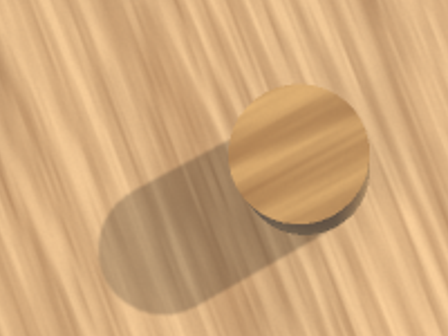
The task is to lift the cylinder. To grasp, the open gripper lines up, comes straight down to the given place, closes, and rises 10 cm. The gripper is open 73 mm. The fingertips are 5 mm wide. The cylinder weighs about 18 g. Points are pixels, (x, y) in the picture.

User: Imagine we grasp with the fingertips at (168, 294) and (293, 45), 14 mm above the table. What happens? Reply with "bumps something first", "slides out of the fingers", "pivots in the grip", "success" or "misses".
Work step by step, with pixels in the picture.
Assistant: Way in: clear.
The fingers overlap it by 17 mm from their tips.
They meet a corner or a slope.
That's too steep for friction to hold.
Answer: slides out of the fingers
